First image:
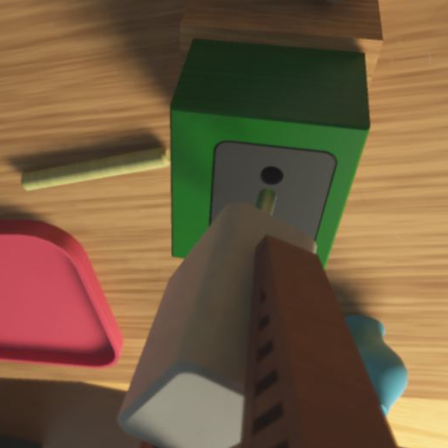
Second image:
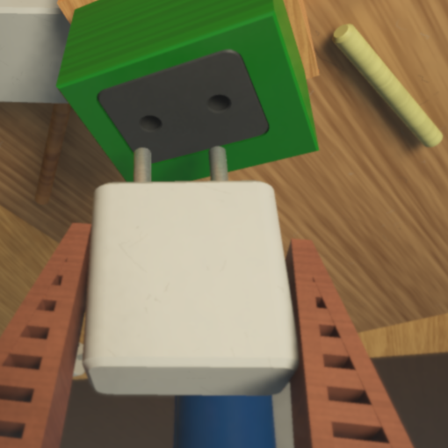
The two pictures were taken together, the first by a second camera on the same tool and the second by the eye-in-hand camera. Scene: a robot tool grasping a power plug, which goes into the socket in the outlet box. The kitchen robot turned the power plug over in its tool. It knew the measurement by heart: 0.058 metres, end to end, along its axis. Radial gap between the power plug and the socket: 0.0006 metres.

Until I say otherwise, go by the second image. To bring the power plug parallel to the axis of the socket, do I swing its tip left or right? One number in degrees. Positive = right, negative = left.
3
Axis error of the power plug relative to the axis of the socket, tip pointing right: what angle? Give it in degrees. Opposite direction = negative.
-3
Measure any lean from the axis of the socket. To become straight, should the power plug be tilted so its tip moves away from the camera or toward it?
It should be tilted so its tip moves away from the camera.
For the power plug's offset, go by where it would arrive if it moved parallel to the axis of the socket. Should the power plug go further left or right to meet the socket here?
right
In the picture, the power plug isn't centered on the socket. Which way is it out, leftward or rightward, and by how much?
Leftward, 0.8 mm
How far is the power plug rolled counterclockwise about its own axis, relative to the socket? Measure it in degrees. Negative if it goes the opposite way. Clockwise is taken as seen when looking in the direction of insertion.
-23
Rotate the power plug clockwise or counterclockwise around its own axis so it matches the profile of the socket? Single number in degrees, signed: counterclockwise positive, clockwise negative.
23
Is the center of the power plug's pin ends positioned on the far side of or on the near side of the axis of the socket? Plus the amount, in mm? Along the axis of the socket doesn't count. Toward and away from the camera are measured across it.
4.7 mm to the far side
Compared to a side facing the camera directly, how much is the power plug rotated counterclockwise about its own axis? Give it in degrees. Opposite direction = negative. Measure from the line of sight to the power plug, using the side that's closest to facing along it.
-3
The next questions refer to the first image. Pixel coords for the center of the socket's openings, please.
(266, 202)
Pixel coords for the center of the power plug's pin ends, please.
(249, 215)
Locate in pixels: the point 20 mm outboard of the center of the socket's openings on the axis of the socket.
(260, 257)
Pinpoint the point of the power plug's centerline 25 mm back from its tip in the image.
(228, 290)
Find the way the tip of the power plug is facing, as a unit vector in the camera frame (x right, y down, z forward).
[0.28, -0.74, 0.61]
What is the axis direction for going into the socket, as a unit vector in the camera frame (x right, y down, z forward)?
[0.20, -0.74, 0.64]
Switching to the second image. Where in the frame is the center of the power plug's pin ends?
(179, 151)
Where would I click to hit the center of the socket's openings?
(183, 114)
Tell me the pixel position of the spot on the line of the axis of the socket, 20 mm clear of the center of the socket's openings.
(182, 172)
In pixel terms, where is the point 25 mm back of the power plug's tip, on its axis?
(182, 235)
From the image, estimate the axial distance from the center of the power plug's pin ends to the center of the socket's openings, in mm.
8.6
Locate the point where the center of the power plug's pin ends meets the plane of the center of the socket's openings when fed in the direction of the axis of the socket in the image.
(180, 127)
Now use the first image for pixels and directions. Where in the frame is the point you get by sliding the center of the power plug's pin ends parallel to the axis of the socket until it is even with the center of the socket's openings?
(252, 193)
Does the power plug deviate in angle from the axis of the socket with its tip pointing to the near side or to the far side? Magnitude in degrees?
1° to the near side
